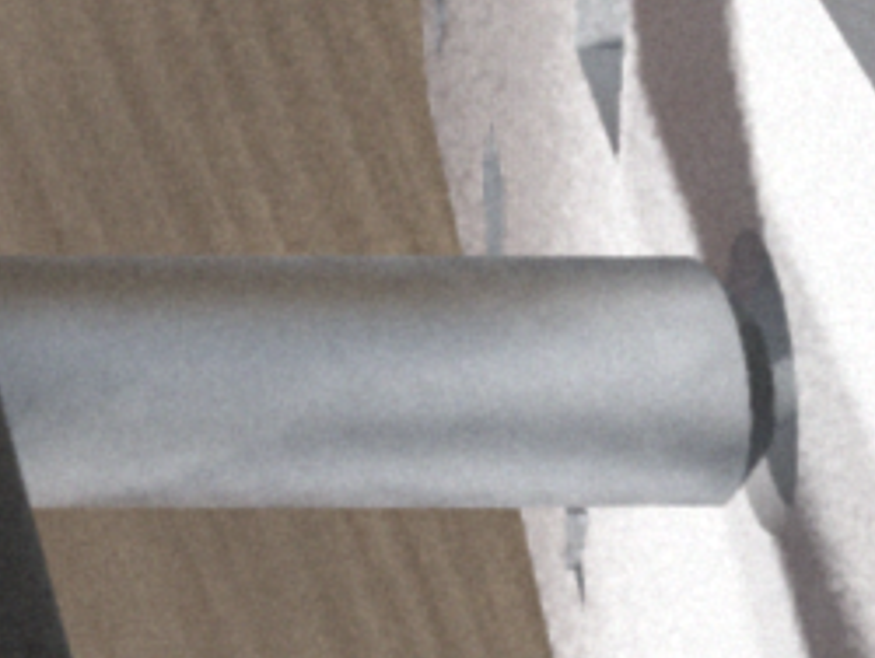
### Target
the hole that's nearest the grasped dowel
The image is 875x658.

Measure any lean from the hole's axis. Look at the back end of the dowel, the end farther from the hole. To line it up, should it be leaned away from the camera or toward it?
Away

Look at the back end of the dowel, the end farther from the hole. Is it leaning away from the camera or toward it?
Toward it

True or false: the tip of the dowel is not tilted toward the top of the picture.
False
